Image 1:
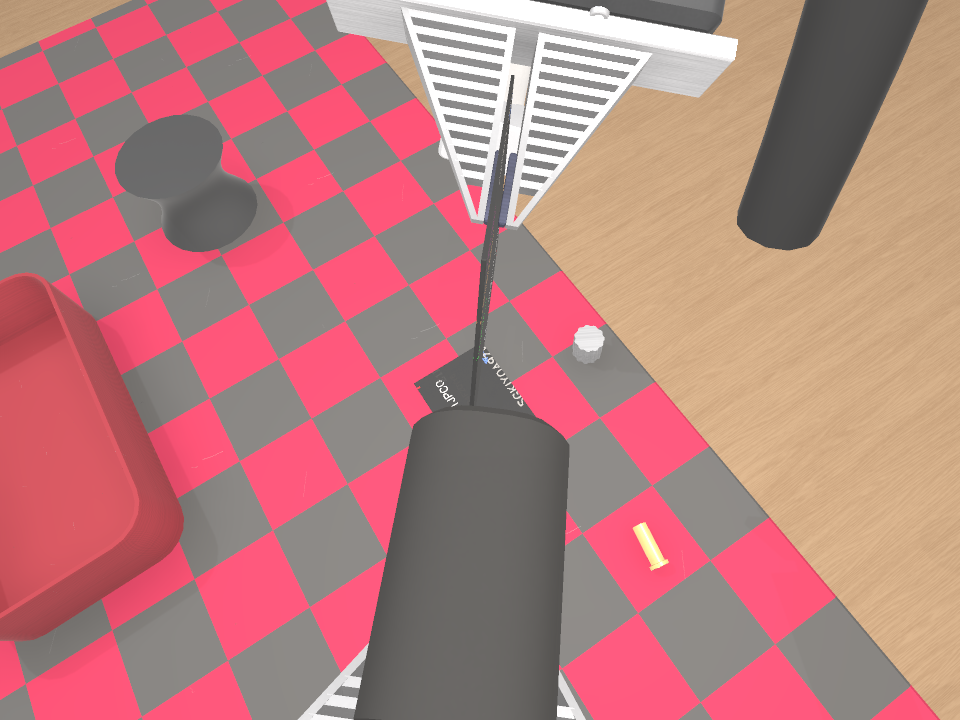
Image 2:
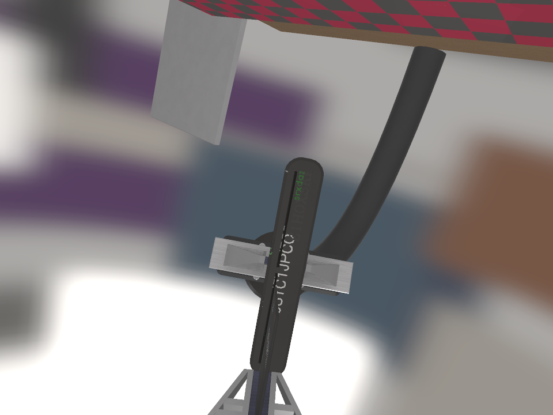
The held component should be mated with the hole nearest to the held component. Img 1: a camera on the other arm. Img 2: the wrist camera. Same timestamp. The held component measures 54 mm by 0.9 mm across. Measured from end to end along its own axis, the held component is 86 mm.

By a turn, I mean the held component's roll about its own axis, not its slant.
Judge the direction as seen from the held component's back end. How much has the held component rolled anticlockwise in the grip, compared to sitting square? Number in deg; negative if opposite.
-4
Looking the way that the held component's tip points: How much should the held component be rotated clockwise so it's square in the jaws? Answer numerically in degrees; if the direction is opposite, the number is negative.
-4
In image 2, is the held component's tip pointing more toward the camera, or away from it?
away
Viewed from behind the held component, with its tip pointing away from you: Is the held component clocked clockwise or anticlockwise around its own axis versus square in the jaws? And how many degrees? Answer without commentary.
4° clockwise
